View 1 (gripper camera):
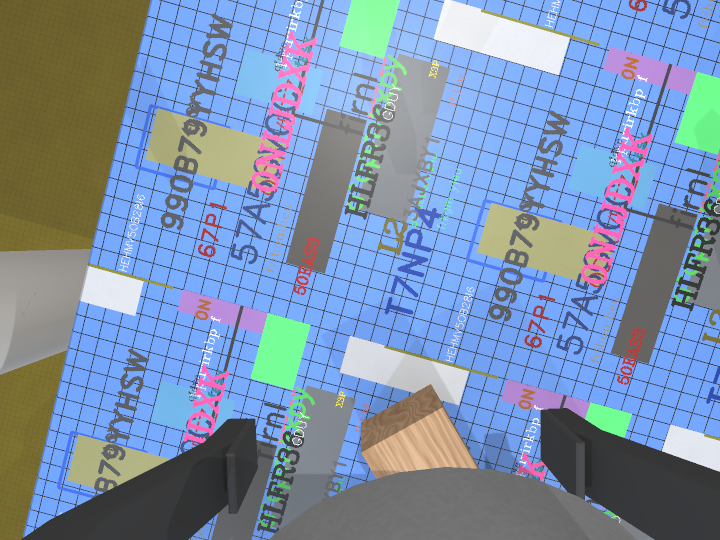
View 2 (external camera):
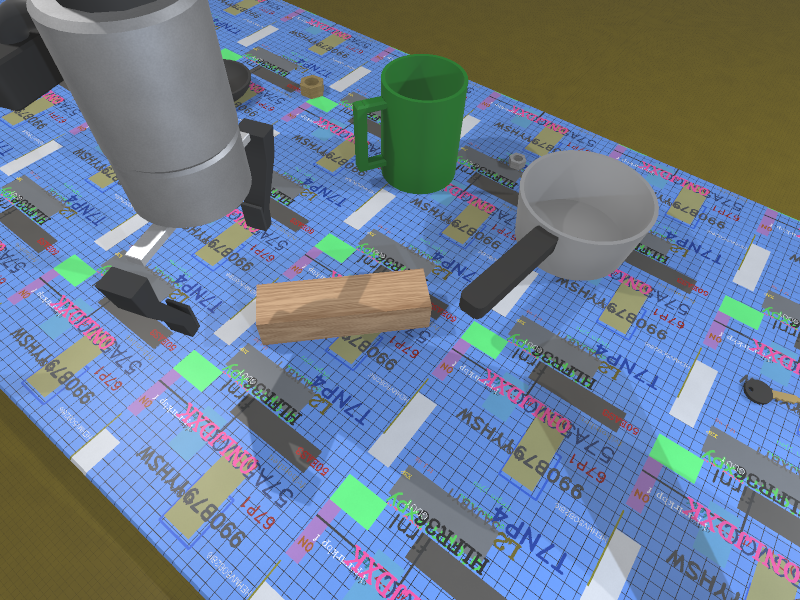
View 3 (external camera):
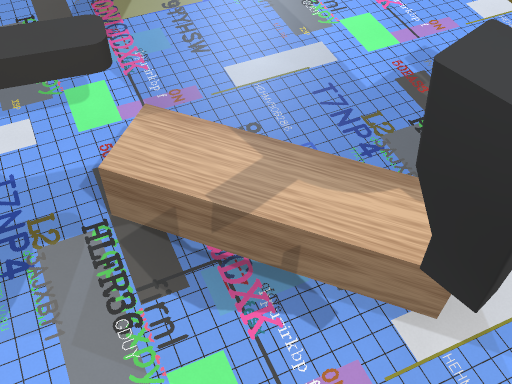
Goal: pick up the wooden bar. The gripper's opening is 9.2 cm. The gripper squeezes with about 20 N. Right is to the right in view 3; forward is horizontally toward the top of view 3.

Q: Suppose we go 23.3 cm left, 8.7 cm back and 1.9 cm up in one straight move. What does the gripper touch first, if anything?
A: The mug
